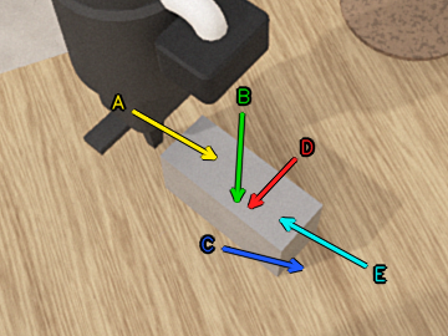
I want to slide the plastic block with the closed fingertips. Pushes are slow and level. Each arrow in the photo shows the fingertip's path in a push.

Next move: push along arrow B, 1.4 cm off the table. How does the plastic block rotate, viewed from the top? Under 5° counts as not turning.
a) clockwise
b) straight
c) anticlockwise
c
